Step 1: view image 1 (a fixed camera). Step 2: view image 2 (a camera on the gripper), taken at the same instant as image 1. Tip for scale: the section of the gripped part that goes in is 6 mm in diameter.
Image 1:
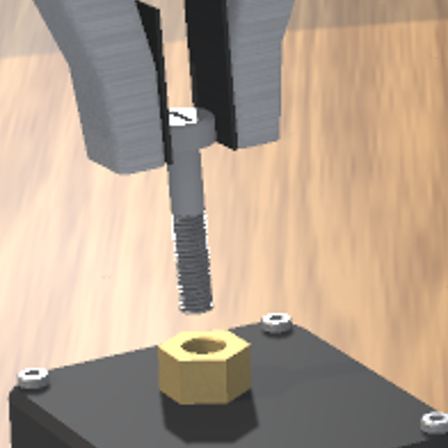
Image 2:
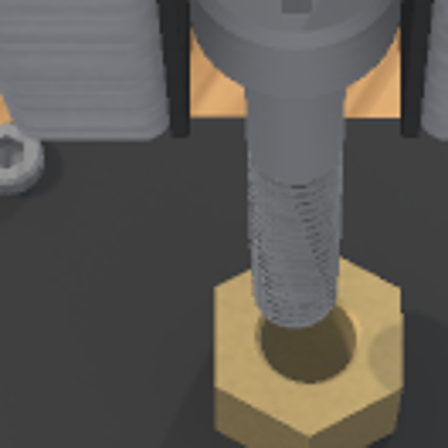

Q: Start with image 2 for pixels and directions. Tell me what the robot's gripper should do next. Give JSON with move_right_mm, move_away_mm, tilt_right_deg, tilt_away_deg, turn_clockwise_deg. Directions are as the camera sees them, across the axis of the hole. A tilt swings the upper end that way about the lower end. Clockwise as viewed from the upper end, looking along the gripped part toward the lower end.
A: {"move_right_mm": 1.2, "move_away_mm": 0.1, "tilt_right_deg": 2, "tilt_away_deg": -3, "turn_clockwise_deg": 0}
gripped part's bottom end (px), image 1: (196, 309)
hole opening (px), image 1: (203, 345)
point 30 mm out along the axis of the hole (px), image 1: (198, 181)
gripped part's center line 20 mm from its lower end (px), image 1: (187, 198)
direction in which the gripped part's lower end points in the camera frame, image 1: [0.04, 0.95, 0.31]
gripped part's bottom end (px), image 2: (295, 292)
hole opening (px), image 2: (308, 337)
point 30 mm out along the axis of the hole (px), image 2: (325, 106)
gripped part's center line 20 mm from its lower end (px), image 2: (295, 119)
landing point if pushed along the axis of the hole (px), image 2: (292, 337)
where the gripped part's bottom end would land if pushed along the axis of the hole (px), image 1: (198, 346)
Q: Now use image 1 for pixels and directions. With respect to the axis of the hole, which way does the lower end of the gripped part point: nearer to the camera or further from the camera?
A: nearer
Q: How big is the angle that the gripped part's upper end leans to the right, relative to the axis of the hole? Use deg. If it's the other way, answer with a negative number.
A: -3
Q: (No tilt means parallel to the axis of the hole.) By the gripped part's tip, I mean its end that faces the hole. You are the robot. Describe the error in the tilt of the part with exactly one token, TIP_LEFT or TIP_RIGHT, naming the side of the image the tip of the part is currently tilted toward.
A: TIP_RIGHT
